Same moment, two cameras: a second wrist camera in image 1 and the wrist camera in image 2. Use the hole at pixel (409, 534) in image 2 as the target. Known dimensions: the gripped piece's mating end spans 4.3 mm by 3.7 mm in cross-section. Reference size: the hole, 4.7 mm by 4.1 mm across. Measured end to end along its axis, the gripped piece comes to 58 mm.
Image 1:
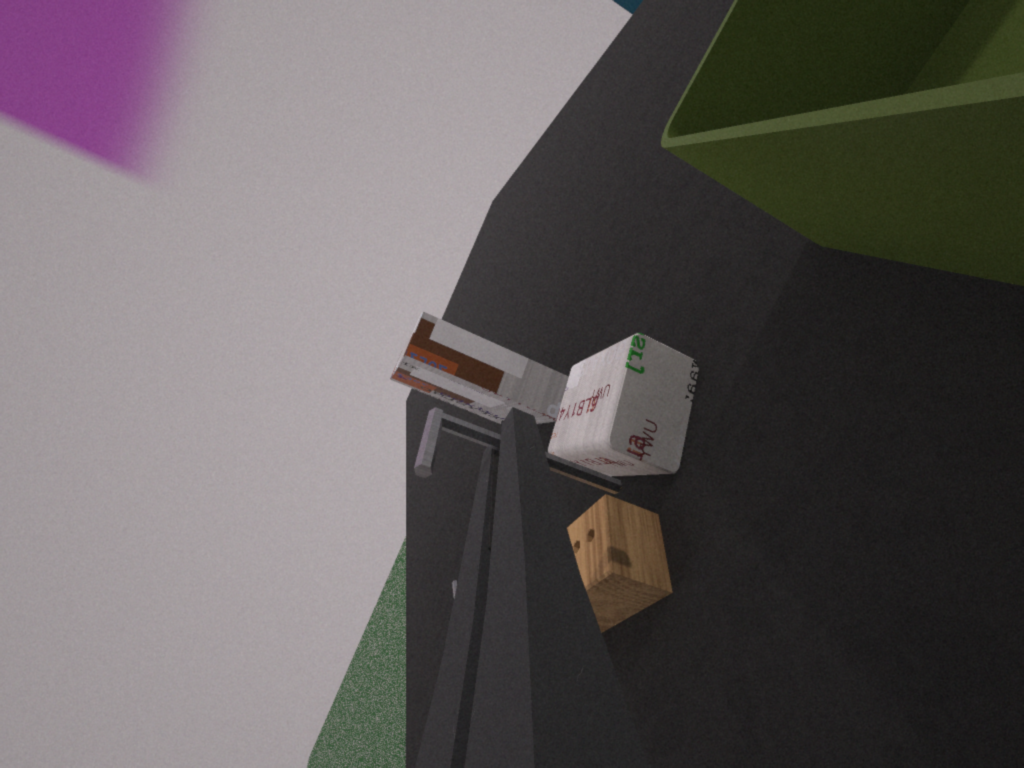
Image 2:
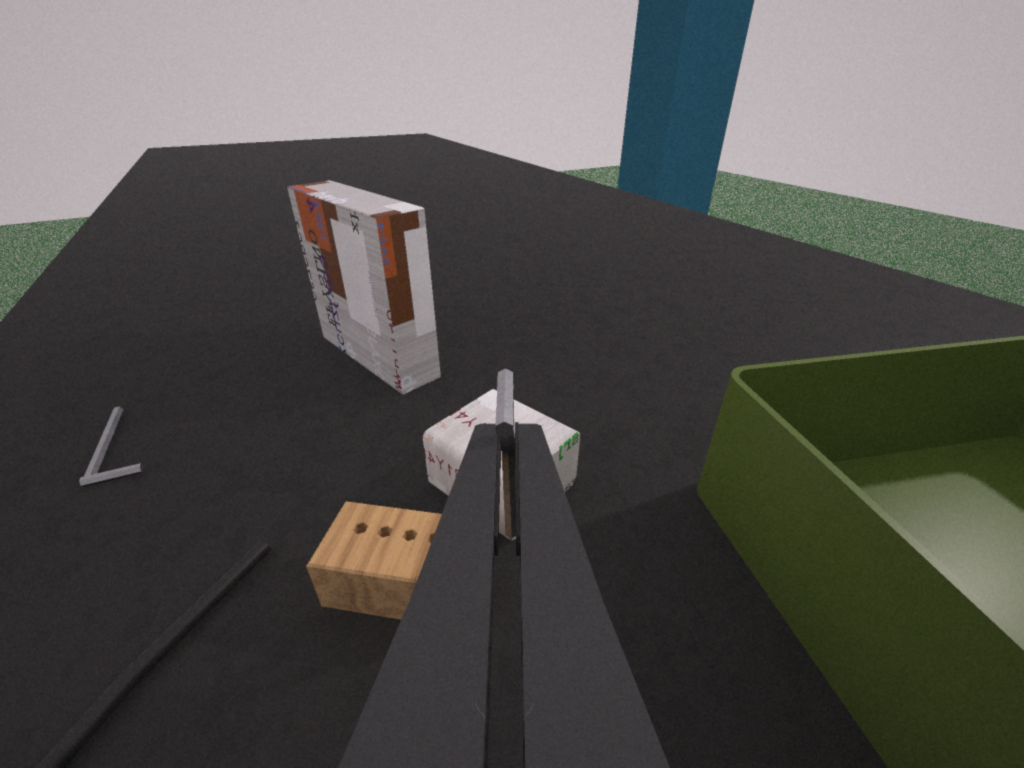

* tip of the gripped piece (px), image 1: (618, 487)
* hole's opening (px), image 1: (576, 546)
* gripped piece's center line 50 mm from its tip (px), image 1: (455, 426)
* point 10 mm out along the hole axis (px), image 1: (549, 537)
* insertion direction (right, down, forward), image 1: [0.89, 0.38, 0.25]
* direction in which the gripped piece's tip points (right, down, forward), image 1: [0.90, 0.37, 0.23]
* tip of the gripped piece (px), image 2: (511, 533)
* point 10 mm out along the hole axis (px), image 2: (406, 513)
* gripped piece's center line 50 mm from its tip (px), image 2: (506, 398)
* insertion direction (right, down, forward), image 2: [0.00, 0.84, 0.55]
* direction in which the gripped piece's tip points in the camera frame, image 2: [0.03, 0.84, 0.54]
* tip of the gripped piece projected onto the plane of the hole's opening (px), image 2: (511, 547)
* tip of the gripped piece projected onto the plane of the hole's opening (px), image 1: (638, 495)

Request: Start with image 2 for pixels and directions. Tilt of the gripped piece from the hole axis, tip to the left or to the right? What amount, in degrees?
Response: right, 1°

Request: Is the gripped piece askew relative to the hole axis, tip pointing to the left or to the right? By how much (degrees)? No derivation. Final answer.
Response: right, 1°

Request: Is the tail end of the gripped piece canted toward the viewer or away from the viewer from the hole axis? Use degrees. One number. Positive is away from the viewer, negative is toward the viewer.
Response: 1

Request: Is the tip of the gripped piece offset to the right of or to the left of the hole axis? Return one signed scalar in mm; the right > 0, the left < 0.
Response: 31.7

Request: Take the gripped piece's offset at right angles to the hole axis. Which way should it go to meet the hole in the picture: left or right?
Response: Left

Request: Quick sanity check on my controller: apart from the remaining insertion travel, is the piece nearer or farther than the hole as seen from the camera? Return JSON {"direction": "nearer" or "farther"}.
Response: {"direction": "nearer"}

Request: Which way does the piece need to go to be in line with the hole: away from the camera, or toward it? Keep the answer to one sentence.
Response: It needs to go away from the camera.

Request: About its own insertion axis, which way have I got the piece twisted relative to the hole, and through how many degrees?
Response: Counterclockwise, through 9 degrees.

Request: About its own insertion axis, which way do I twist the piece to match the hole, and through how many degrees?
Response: Clockwise, through 9 degrees.

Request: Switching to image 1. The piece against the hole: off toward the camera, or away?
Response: toward the camera
